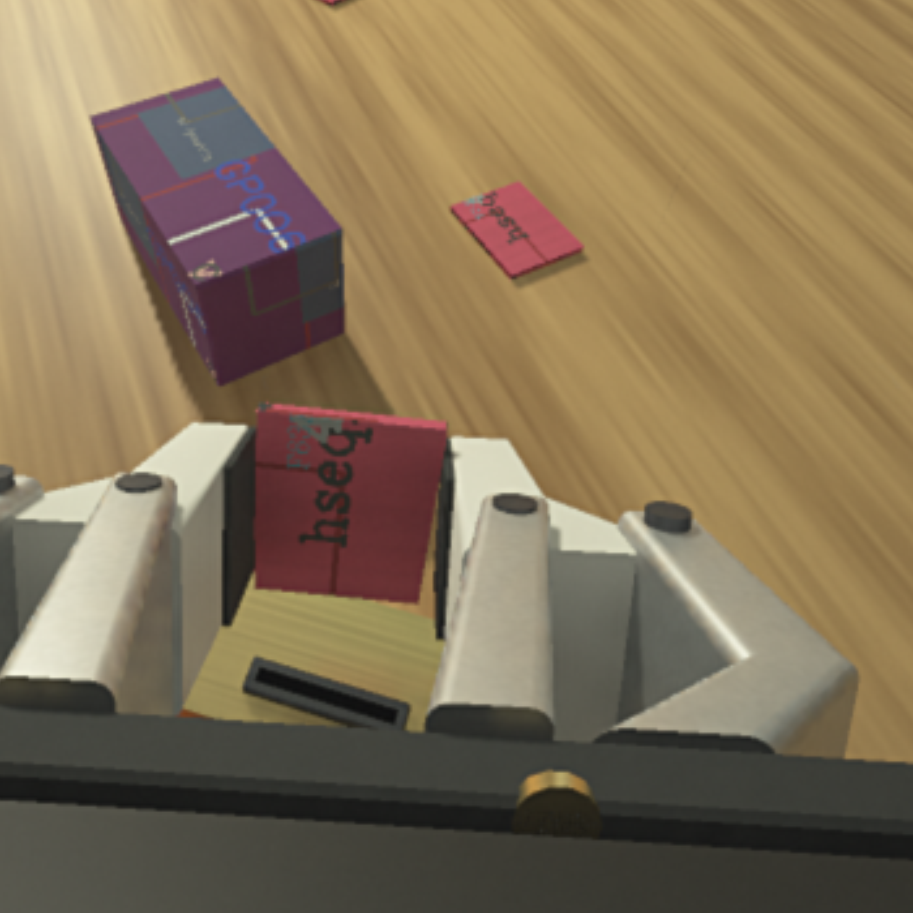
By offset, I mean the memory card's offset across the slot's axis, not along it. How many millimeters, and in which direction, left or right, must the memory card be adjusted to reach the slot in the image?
3.3 mm, left

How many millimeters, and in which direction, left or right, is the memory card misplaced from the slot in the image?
3.3 mm, right

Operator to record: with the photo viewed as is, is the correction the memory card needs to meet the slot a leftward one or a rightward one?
Leftward

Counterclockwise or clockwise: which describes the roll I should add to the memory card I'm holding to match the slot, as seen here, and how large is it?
Clockwise, 13.4°.

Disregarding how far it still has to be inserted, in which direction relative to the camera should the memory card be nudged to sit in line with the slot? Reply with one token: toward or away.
toward

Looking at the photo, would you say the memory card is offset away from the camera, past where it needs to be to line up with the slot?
Yes

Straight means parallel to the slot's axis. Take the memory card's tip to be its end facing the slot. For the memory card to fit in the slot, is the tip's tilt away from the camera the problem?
No

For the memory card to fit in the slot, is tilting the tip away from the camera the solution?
Yes

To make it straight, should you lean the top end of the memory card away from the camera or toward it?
toward

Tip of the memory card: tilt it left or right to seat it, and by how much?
Right by 7.2°

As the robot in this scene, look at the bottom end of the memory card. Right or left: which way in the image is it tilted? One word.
left

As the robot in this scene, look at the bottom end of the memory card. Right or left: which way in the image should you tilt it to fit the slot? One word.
right
